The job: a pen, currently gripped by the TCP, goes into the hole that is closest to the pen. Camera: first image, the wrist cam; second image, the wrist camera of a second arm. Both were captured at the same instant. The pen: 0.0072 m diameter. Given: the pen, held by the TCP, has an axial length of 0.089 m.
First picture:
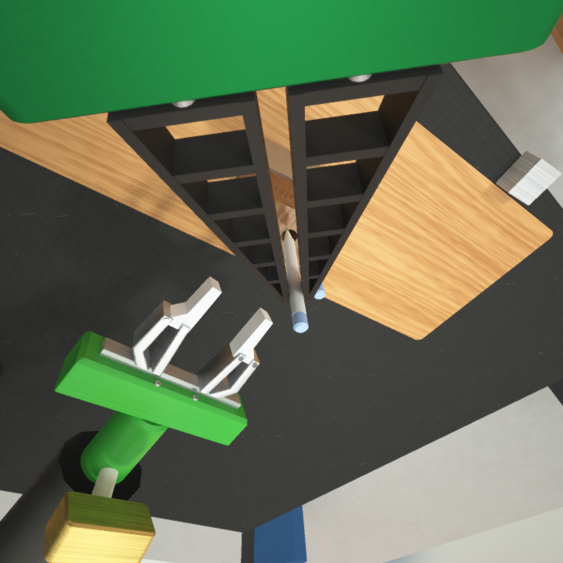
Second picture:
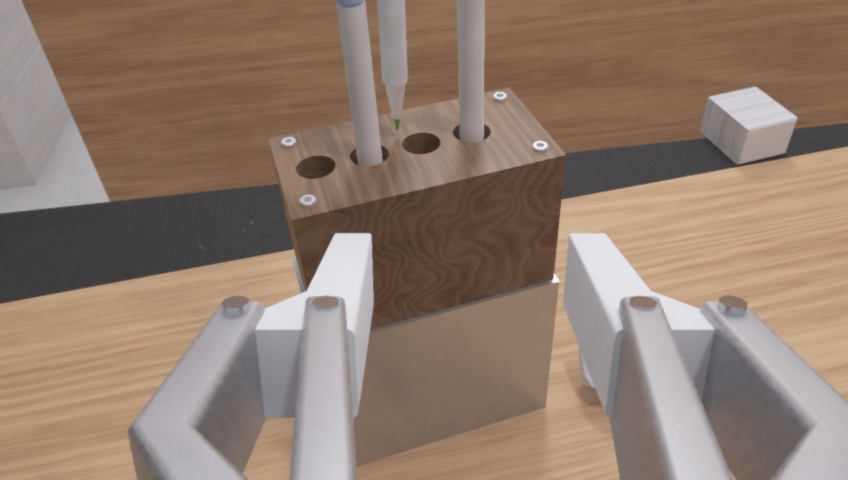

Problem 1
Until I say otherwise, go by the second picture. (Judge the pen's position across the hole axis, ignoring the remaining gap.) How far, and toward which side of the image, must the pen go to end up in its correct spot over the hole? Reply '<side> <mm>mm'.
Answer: right 7mm
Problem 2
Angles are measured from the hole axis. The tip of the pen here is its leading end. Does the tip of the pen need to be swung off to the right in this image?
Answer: Yes.
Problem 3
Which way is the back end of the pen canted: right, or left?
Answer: It's canted right.
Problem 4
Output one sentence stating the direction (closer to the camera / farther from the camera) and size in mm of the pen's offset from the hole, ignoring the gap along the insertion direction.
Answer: The pen is 5 mm farther from the camera.
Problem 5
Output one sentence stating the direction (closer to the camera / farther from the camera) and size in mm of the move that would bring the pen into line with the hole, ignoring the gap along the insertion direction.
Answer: Move it 5 mm closer to the camera.
